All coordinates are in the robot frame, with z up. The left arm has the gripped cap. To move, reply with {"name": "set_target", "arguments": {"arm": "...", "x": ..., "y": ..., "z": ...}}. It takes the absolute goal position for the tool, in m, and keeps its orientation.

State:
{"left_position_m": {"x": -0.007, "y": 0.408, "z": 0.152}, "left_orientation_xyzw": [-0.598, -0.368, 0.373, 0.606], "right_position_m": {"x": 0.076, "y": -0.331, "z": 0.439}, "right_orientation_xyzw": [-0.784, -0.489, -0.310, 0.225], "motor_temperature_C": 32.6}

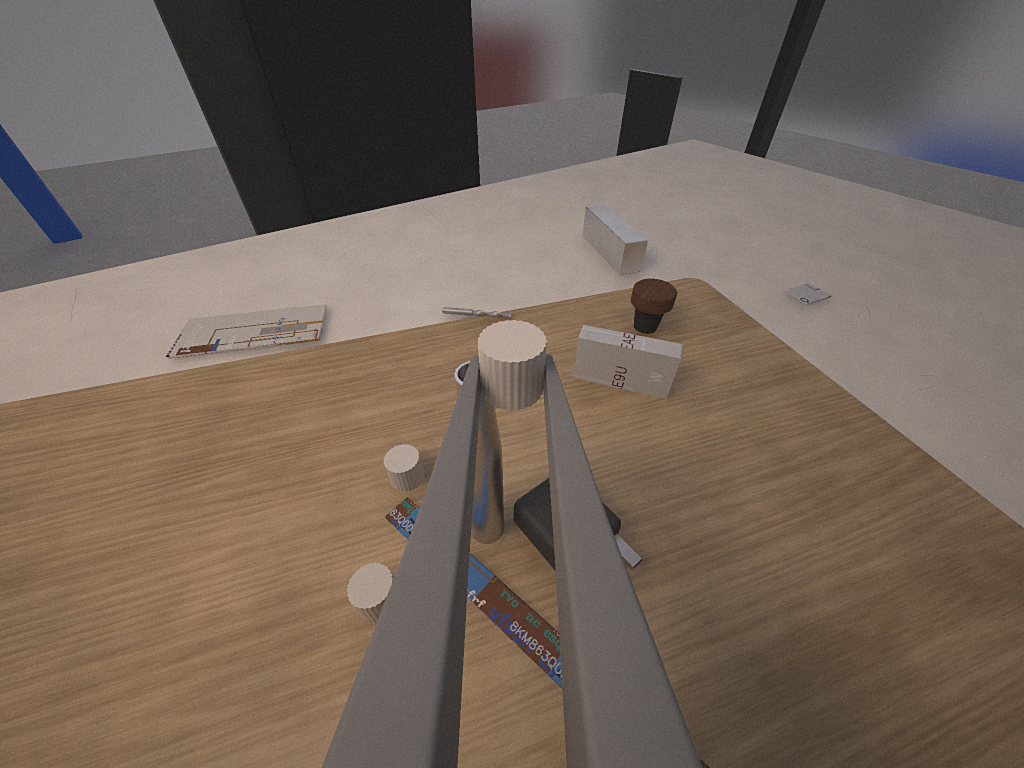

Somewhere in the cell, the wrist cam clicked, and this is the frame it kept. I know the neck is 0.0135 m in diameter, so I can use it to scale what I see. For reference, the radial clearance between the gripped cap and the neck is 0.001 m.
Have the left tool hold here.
{"name": "set_target", "arguments": {"arm": "left", "x": -0.007, "y": 0.408, "z": 0.152}}
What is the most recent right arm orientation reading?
[-0.784, -0.489, -0.310, 0.225]
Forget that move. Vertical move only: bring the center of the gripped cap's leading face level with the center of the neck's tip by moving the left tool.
{"name": "set_target", "arguments": {"arm": "left", "x": -0.007, "y": 0.408, "z": 0.146}}
